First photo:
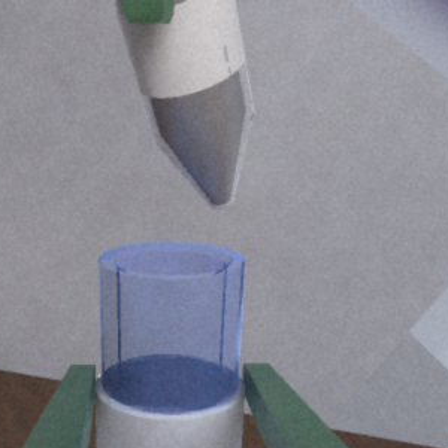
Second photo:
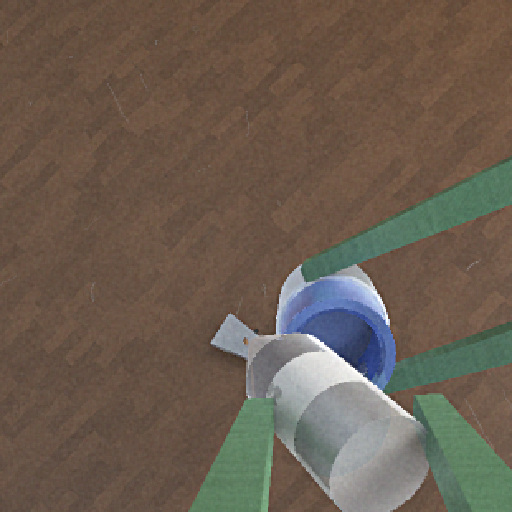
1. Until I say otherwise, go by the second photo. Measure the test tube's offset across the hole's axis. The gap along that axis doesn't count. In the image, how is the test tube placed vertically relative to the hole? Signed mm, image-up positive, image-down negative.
+5 mm
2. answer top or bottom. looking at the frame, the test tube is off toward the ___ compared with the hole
top
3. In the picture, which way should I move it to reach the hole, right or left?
right
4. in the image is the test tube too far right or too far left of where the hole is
too far left
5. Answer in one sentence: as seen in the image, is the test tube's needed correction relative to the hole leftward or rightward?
Its needed correction is rightward.
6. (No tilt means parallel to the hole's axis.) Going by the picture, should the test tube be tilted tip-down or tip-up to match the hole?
tip-down
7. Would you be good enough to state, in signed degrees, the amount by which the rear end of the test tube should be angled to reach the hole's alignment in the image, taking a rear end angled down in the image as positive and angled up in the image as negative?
-8.1°
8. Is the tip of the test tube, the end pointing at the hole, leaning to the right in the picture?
No
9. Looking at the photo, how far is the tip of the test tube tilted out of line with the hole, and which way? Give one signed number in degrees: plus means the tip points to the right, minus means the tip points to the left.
-24.5°
